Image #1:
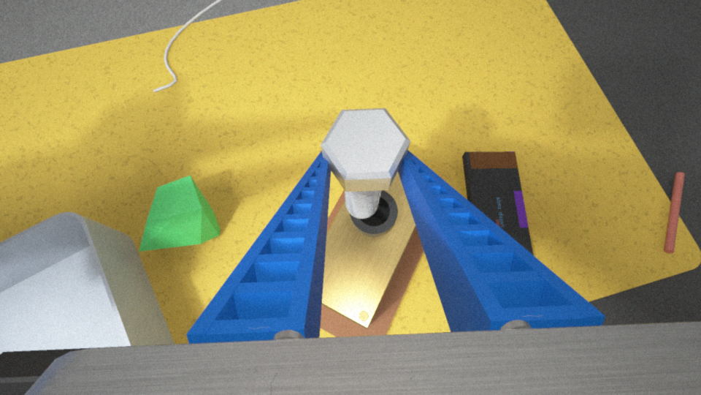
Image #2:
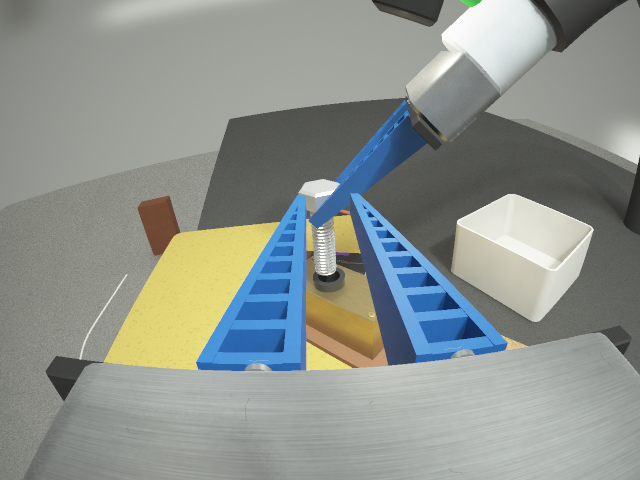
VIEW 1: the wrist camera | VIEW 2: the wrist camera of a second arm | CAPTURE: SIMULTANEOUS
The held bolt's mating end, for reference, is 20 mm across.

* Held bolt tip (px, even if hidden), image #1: (361, 203)
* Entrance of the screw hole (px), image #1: (373, 210)
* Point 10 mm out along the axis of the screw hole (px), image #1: (374, 205)
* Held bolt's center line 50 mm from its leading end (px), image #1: (363, 172)
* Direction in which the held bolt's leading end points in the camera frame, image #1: [0.00, 0.32, 0.95]
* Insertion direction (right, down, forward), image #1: [0.00, 0.35, 0.94]
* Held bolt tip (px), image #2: (325, 269)
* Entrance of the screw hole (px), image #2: (328, 275)
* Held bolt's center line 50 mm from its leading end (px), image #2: (322, 221)
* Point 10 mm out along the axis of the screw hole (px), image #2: (328, 267)
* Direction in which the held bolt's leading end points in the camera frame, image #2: [0.07, 0.86, 0.51]
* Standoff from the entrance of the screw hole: 13 mm
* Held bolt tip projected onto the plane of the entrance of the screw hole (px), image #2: (326, 280)
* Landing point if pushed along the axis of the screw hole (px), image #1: (361, 210)
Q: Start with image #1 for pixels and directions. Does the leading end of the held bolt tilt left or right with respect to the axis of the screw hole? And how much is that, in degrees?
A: Left, 0.5°
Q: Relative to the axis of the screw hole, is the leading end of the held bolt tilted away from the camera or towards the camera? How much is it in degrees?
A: Away, 1.3°
